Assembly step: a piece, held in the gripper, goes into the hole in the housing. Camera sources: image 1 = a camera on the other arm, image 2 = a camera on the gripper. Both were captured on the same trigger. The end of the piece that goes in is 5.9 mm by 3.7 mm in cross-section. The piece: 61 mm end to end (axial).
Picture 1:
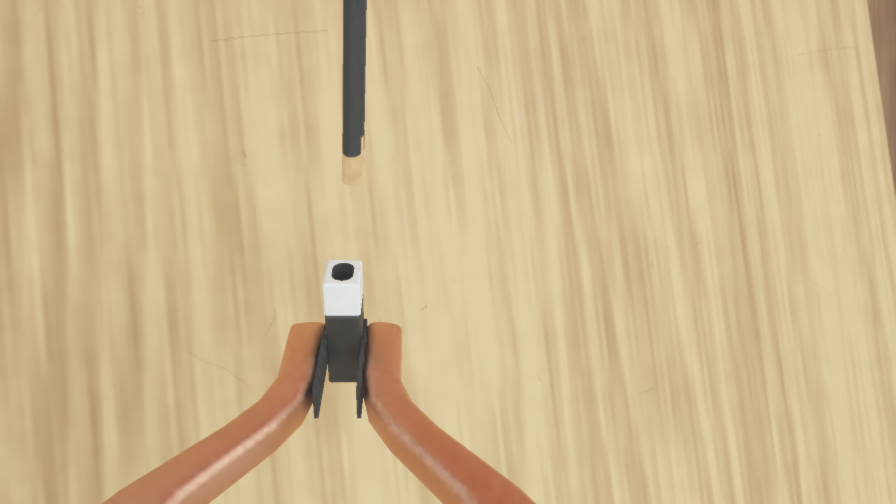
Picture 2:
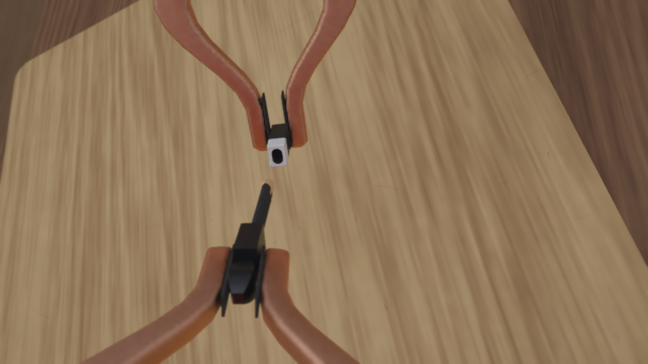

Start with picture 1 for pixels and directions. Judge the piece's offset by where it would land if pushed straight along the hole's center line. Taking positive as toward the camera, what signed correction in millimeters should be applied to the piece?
+3 mm
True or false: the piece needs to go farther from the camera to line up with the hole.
False
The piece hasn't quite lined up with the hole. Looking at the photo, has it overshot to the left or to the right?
It has overshot to the right.
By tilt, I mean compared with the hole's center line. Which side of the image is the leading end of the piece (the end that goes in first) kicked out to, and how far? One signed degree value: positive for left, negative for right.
2°
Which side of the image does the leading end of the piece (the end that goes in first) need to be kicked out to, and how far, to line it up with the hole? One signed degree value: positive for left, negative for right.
-2°
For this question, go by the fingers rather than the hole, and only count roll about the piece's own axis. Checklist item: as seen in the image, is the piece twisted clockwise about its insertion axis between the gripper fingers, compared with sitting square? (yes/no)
No
